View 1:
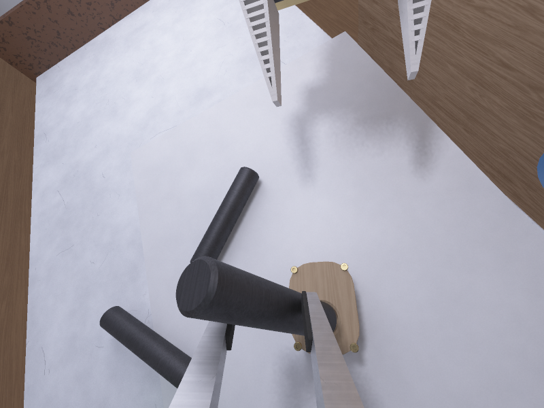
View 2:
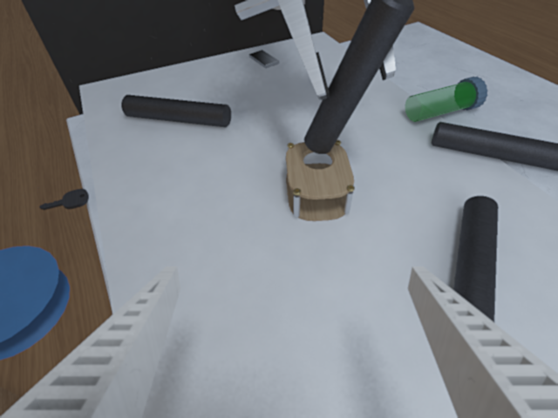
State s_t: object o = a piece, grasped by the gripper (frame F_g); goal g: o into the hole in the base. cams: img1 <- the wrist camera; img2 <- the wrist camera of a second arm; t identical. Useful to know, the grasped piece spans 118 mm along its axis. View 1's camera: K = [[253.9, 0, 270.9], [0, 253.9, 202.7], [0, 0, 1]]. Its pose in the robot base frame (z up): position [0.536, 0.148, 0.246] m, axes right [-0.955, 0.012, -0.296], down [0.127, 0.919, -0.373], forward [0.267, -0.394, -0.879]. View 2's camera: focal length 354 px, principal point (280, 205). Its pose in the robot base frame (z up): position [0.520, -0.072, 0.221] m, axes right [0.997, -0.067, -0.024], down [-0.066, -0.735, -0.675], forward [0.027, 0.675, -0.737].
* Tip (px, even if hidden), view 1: (321, 319)
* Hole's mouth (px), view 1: (322, 319)
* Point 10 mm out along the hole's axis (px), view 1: (320, 319)
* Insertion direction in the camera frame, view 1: [0.30, 0.37, 0.88]
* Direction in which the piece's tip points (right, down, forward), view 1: [0.57, 0.44, 0.69]
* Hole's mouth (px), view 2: (317, 158)
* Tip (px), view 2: (317, 144)
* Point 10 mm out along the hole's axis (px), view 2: (318, 148)
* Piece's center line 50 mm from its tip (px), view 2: (343, 95)
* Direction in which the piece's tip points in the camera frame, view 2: [-0.29, 0.56, 0.78]
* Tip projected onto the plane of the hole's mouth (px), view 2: (316, 158)
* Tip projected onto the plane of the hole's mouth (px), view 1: (324, 319)
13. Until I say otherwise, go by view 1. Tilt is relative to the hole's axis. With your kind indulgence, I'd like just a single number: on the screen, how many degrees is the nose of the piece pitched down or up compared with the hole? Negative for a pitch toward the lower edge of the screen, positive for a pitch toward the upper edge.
-8°
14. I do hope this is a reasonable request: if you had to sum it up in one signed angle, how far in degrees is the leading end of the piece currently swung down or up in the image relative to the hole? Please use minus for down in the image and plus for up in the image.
-8°
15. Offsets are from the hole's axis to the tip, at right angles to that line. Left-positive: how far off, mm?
-1.5 mm
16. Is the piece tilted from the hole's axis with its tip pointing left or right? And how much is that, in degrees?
Right, 18 deg
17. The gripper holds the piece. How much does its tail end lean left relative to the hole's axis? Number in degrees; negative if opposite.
+18
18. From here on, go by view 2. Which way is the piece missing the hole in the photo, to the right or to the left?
It's missing it to the left.
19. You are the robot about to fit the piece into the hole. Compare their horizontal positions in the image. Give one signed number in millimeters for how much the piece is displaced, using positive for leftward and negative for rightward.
+1.5 mm
